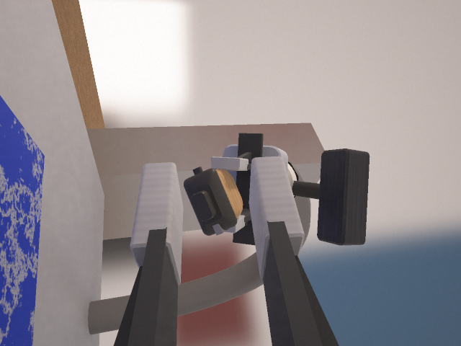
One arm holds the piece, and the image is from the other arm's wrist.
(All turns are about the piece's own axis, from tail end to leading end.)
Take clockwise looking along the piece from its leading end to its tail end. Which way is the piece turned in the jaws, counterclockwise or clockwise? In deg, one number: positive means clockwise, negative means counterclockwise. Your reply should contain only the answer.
-26
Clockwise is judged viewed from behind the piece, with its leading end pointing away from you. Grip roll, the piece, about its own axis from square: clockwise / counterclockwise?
Clockwise
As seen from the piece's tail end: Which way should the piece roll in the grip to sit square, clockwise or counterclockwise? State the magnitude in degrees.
26 deg counterclockwise
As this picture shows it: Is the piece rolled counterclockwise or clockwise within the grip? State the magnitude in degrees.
26 deg counterclockwise
